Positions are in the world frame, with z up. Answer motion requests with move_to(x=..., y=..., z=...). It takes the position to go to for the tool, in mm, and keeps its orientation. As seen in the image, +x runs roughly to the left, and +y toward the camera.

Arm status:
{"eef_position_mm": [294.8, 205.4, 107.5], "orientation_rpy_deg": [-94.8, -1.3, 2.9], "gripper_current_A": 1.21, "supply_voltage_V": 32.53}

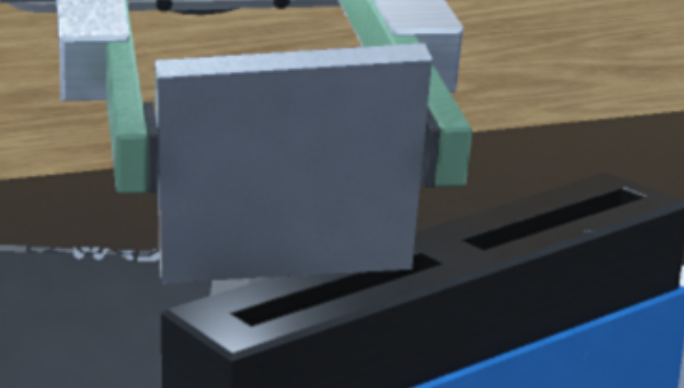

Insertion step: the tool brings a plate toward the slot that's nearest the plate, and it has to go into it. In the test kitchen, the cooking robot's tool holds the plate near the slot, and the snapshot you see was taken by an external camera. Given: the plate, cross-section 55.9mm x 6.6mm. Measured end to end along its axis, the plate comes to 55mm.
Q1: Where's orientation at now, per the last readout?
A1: [-94.8, -1.3, 2.9]
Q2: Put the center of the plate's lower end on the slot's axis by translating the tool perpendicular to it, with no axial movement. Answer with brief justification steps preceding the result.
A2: Now at [294.8, 205.4, 107.5]
Move by [-13.7, -7.4, 0.0]
x: 294.8 - 13.7 = 281.1
y: 205.4 - 7.4 = 198.0
z: 107.5 + 0.0 = 107.5
Answer: move_to(x=281.1, y=198.0, z=107.5)
